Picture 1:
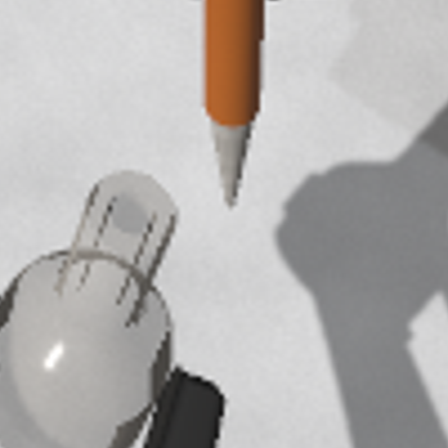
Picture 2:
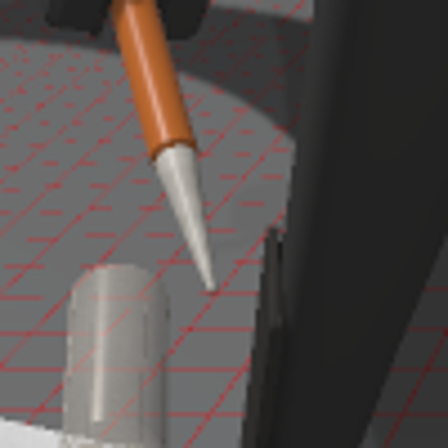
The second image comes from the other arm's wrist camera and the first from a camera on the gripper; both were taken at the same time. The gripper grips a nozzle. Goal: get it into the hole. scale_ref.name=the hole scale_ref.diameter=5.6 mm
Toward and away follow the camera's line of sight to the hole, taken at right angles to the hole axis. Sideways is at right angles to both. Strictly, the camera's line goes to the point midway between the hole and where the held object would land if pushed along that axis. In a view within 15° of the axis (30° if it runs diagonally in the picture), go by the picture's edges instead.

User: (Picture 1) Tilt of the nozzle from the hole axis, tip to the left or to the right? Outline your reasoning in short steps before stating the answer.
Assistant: Tip at (230, 204)
30 mm back along its center line: (233, 59)
If it were straight, that would be at (294, 65)
The difference has a component of 59.3 px to the left
At about 9.85 px/mm, that's 59.3 / 9.85 = 6.0 mm
Its back end leans asin(6.0 / 30) = 12° that way, so its tip points to the right
=> Right

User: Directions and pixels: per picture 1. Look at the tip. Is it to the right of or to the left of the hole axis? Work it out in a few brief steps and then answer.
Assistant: Tip at (230, 204), hole at (131, 212)
Gap along the axis ≈ 4.5 mm
Pushed straight in, it lands at (221, 222)
Its miss has a component of 86.4 px to the right
Scale that way ≈ 8.69 px/mm
Offset = 86.4 / 8.69 = 9.9 mm
=> Right
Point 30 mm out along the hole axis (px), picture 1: (184, 76)
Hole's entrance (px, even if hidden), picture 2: (120, 298)
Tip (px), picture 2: (212, 291)
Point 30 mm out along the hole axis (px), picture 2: (127, 118)
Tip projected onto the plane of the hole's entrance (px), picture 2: (212, 321)
